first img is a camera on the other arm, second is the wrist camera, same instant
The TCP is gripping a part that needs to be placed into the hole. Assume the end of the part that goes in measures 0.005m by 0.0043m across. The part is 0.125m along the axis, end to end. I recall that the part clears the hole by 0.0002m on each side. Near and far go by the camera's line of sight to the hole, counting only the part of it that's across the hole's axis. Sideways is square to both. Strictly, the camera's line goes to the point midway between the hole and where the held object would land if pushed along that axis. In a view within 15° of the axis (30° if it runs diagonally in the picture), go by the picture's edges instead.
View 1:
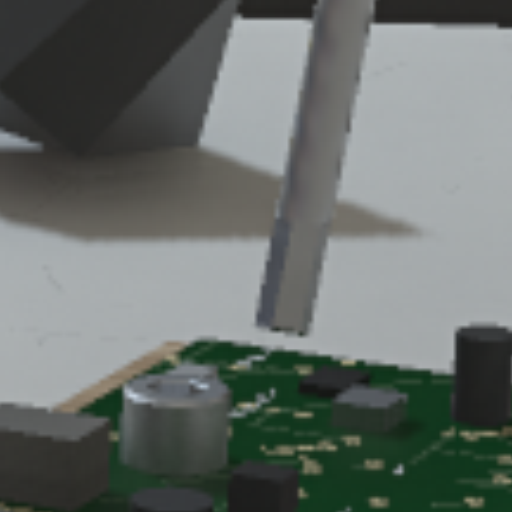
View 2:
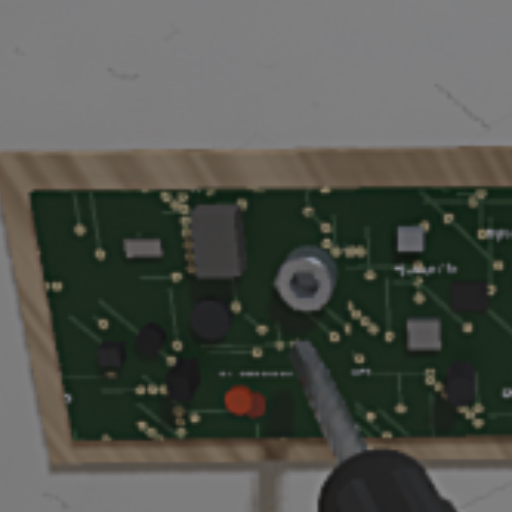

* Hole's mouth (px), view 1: (177,387)
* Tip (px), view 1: (281,332)
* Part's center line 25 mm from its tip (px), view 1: (335,58)
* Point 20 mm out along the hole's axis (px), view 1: (187,176)
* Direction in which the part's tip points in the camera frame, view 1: [-0.17, 0.98, 0.10]
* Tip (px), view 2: (302,352)
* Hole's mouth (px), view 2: (304,285)
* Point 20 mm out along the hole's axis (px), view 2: (286,323)
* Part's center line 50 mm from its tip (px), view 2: (365,481)
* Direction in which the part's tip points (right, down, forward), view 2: [-0.32, -0.43, 0.84]
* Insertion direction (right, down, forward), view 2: [-0.01, -0.44, 0.90]
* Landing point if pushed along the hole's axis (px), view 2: (307,338)
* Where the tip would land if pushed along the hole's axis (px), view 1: (277,403)

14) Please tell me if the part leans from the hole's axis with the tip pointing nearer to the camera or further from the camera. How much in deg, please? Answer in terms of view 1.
Nearer, 16°

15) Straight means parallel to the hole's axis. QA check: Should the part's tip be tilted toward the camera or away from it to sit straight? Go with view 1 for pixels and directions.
The tip should be tilted 16° away from the camera.

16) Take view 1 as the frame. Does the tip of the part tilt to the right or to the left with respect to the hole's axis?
Left

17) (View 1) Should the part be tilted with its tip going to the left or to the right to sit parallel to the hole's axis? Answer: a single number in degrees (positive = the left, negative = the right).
-8

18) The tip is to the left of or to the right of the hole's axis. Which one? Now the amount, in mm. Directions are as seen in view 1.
Right, 9.0 mm

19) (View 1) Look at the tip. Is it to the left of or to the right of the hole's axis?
Right

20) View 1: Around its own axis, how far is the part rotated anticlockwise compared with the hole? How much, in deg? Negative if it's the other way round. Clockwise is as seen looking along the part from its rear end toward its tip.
0

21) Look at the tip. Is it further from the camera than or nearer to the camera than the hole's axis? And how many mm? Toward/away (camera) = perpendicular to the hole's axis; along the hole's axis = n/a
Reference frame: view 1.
Nearer, 3.9 mm

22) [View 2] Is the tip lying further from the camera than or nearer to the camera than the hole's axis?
Further
